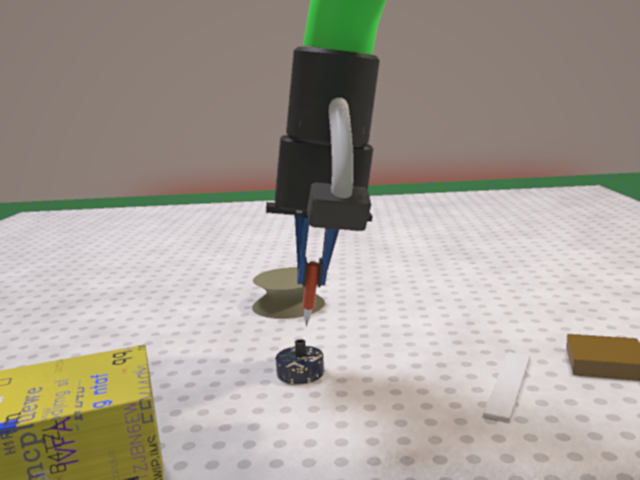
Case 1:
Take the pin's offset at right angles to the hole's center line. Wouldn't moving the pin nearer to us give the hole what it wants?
Yes
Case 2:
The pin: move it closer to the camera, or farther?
Closer
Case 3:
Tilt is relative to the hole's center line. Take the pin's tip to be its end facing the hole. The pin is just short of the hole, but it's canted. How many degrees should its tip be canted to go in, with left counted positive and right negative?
-9°
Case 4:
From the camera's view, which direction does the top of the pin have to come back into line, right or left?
Left
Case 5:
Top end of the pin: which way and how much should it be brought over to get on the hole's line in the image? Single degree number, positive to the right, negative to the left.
-9°
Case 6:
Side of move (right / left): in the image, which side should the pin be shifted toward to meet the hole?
Left
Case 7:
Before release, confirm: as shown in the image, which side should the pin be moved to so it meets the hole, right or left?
Left
